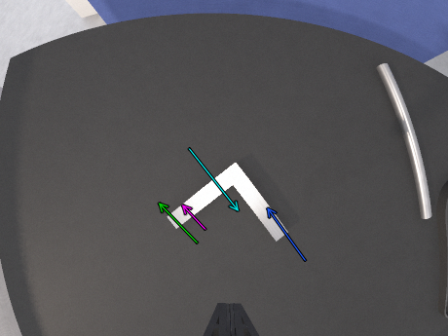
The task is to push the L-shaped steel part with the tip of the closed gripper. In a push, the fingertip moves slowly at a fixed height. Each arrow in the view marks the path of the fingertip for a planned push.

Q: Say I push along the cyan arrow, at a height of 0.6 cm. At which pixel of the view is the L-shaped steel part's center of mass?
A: [231, 201]

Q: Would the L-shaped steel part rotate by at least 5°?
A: No.
